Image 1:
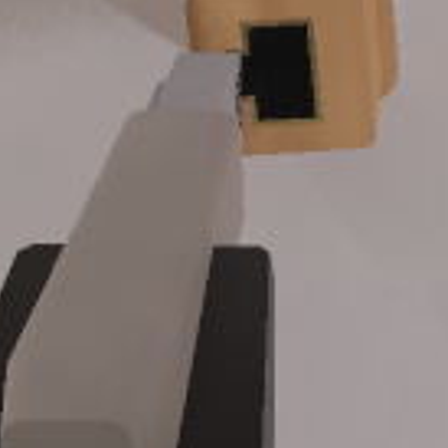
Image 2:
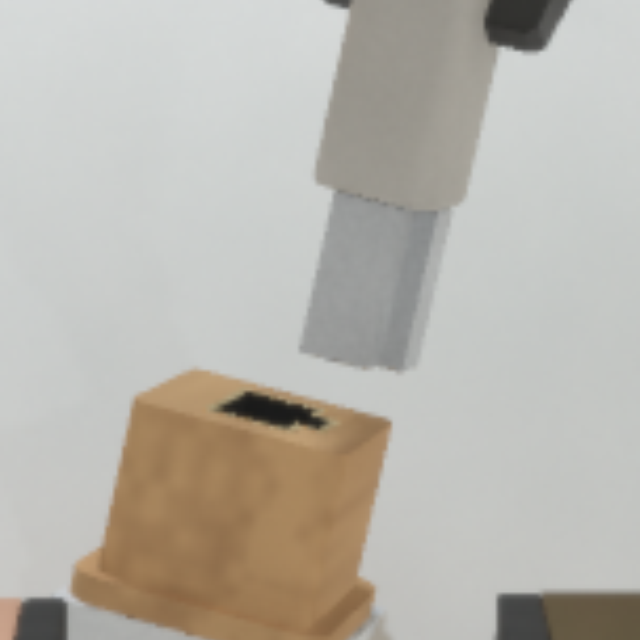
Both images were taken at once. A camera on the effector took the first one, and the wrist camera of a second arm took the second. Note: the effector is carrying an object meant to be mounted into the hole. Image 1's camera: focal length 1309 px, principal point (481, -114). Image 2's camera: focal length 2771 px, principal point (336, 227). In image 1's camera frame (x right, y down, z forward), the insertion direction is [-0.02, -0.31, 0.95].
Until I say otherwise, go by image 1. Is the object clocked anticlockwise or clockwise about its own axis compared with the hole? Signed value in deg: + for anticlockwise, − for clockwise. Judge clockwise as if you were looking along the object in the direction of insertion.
-5

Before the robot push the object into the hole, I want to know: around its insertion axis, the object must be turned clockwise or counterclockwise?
Counterclockwise

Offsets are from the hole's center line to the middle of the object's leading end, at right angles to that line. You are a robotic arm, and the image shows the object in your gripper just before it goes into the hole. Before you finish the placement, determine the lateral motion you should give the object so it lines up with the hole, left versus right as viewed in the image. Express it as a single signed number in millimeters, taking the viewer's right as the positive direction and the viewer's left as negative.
+6.6 mm

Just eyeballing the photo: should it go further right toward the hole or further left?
It should go further right.

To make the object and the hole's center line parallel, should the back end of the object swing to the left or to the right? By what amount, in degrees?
0°

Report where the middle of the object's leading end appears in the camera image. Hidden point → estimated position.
(211, 100)

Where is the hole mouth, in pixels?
(281, 72)

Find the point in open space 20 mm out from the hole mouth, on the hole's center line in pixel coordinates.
(257, 162)

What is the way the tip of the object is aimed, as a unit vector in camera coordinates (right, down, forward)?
[-0.02, -0.31, 0.95]

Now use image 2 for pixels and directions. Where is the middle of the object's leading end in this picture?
(352, 354)

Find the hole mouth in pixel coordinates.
(266, 410)

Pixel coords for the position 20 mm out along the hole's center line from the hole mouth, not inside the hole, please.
(313, 198)

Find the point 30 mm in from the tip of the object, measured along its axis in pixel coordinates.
(425, 30)

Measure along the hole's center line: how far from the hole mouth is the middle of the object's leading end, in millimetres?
7.1 mm

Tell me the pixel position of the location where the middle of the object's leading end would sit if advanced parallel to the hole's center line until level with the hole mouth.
(335, 430)

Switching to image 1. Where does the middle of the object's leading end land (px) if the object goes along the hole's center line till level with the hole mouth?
(222, 71)

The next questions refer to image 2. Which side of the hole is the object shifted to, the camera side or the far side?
The camera side, 2.1 mm.
